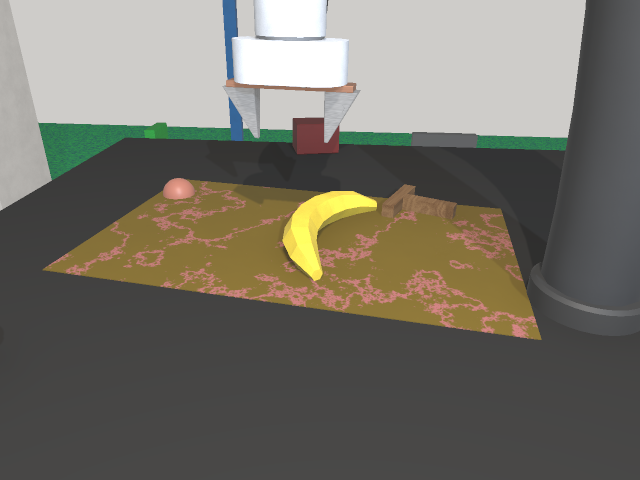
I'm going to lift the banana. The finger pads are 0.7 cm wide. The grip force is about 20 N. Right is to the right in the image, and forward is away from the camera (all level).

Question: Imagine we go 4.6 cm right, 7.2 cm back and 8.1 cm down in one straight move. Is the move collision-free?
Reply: No.
